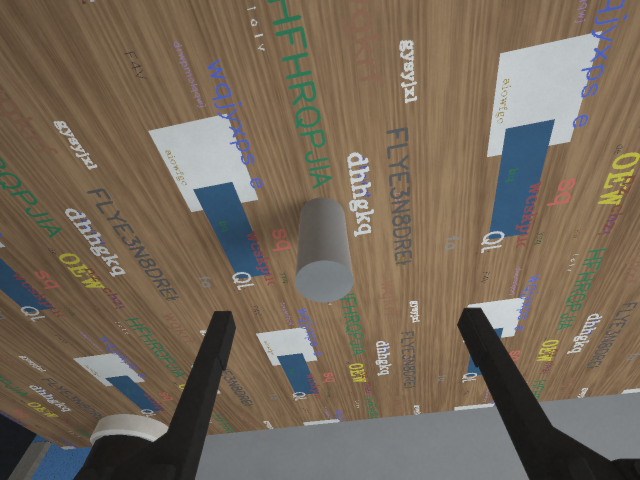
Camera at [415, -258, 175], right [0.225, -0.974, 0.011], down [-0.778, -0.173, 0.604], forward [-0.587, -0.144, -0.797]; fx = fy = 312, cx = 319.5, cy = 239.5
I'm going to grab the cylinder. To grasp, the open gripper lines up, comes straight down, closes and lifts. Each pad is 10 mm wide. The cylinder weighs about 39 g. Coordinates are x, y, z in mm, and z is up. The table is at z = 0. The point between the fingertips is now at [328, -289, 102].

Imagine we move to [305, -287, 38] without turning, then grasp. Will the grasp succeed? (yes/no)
yes

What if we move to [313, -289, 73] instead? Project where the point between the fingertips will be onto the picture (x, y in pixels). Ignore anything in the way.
[333, 289]

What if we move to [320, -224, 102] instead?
[161, 306]

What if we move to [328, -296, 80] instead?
[357, 278]
